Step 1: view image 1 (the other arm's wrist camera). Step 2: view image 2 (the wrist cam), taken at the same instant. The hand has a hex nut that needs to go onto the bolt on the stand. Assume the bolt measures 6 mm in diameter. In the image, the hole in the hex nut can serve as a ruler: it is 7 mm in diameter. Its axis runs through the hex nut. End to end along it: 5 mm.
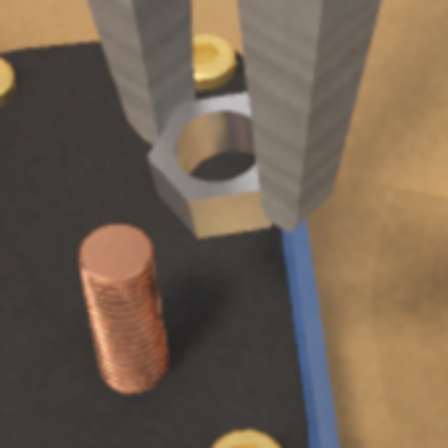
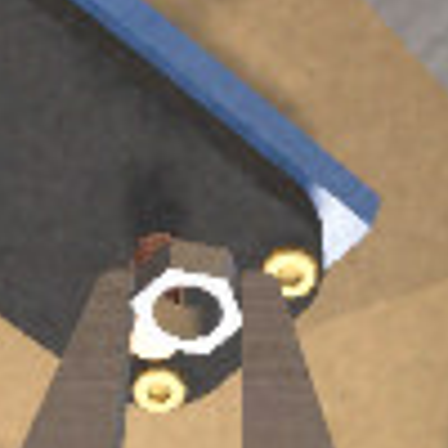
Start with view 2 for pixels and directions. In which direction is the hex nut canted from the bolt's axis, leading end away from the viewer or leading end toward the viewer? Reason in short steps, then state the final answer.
Leading end at [190, 279]
10 mm back along its center line: [184, 345]
If it were straight, that would be at [187, 337]
The difference has a component of 8.6 px away from the viewer
At about 8.71 px/mm, that's 8.6 / 8.71 = 1.0 mm
Its back end leans asin(1.0 / 10) = 6° that way, so its leading end points toward the viewer
Final answer: Toward
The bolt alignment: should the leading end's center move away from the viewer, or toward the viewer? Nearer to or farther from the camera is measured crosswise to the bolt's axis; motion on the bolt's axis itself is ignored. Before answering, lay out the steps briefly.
View 2: leading end at [190, 279], bolt at [153, 337]
View 1: leading end at [228, 185], bolt at [115, 251]
Let g be the gap along the axis, d the offset away from view 2's camera, and s the offset to the right in view 2
s ≈ 3.3 mm
In view 2 it looks -6.0 mm out along the axis: 0.57 g + 0.82 d - 0.01 s = -6.0
In view 1 it looks 3.7 mm out along the axis: 0.63 g - 0.43 d - 0.65 s = 3.7
Solving: g = 2.9 mm, d = -9.3 mm
Final answer: Away
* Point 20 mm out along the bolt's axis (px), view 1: [85, 74]
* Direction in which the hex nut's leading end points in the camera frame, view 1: [0.17, 0.58, 0.80]
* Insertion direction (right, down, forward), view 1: [0.08, 0.63, 0.77]
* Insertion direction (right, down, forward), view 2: [-0.01, -0.62, 0.79]
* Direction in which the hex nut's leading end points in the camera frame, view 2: [0.02, -0.69, 0.73]
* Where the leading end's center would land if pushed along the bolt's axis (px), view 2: [191, 264]
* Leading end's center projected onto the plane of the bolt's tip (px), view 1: [230, 209]
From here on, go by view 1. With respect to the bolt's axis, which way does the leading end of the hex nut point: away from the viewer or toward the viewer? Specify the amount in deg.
Away, 3 degrees
